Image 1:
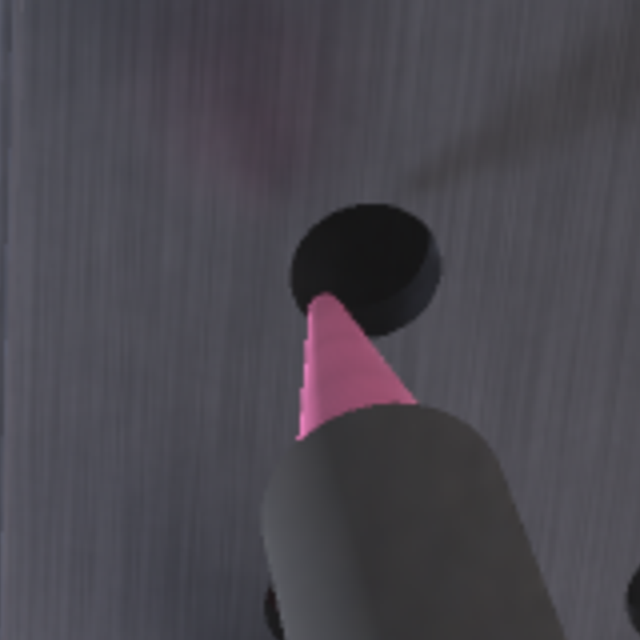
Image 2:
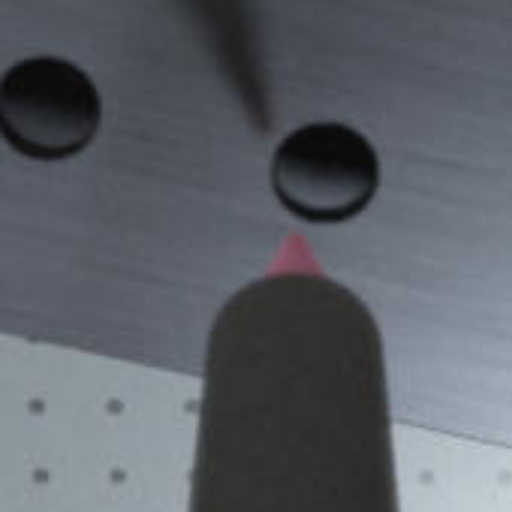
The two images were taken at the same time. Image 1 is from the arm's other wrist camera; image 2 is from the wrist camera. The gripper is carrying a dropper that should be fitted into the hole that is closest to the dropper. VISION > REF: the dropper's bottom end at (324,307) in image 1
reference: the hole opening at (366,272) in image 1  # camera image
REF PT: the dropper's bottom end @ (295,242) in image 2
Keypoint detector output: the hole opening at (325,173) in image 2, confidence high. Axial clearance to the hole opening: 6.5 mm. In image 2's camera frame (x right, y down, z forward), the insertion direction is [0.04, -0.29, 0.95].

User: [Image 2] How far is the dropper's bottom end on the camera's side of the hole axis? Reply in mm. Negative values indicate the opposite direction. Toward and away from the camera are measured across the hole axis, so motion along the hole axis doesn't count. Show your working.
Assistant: Image 2: leading end at (295,242), hole at (325,173)
Image 1: leading end at (324,307), hole at (366,272)
Let g be the gap along the axis, d the offset away from image 2's camera, and s the offset to the right in image 2
s ≈ -2.1 mm
In image 2 it looks 4.8 mm out along the axis: 0.34 g + 0.94 d + 0.02 s = 4.8
In image 1 it looks 1.0 mm out along the axis: 0.49 g - 0.11 d + 0.86 s = 1.0
Solving: g = 6.4 mm, d = 2.8 mm
Answer: -2.8
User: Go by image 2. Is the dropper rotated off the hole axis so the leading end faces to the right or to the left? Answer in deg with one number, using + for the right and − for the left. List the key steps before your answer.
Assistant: Leading end at (295,242)
30 mm back along its center line: (294,447)
If it were straight, that would be at (291,448)
The difference has a component of 2.6 px to the right
At about 18.3 px/mm, that's 2.6 / 18.3 = 0.1 mm
Its tail end leans asin(0.1 / 30) = 0° that way
Answer: 0
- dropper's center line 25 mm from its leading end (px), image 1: (412,602)
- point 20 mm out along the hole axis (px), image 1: (434,477)
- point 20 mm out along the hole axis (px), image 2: (327,281)
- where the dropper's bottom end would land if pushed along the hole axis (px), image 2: (296,209)
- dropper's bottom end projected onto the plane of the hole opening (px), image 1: (307,248)
